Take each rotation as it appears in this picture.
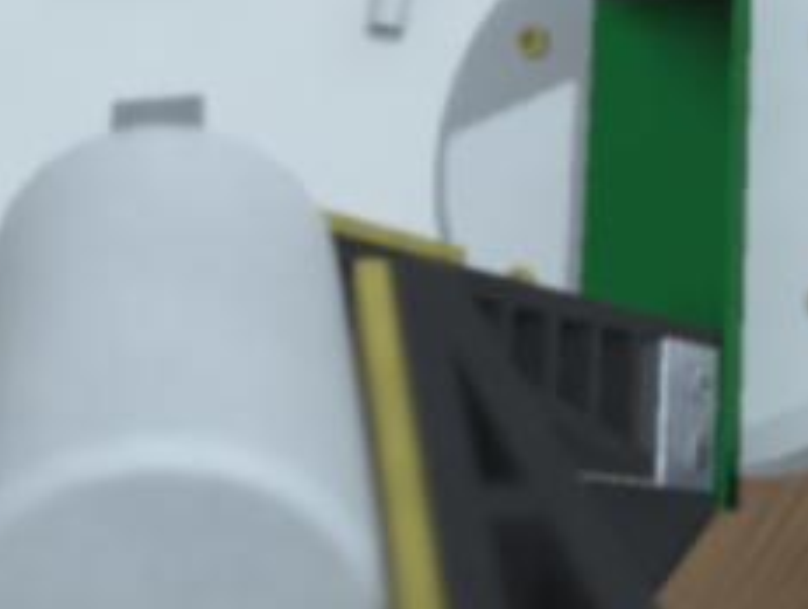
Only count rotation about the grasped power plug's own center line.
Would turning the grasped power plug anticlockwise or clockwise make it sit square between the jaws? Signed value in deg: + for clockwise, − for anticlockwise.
4
